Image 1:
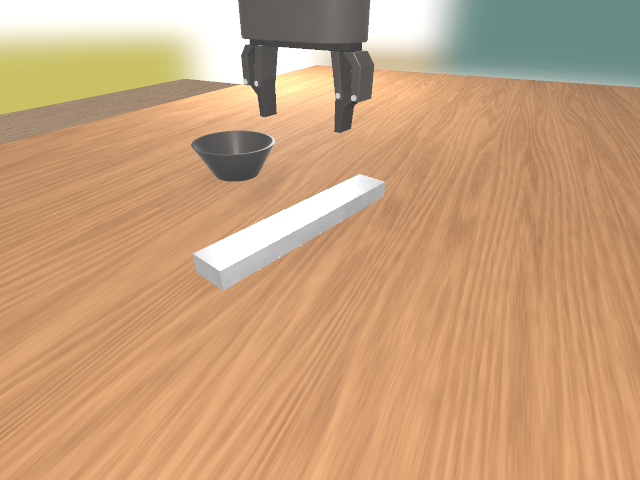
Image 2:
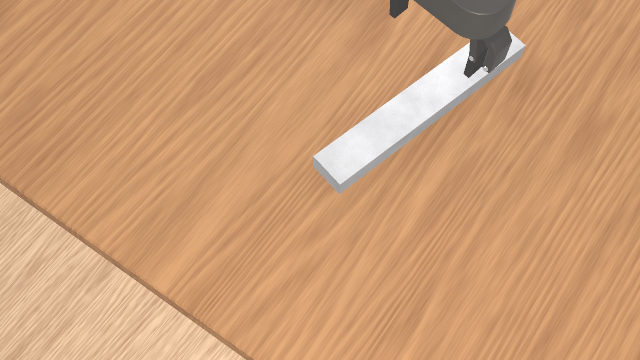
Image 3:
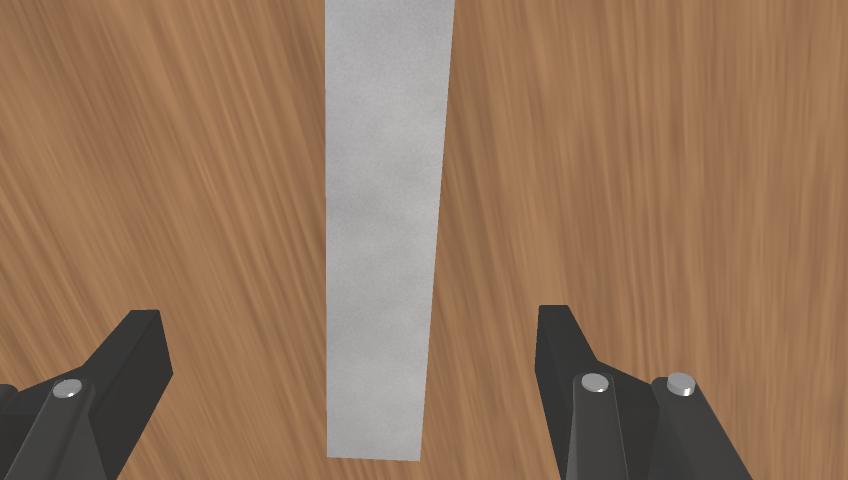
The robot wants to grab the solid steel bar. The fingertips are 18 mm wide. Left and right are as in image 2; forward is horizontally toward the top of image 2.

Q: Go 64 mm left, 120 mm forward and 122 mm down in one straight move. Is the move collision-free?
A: No.
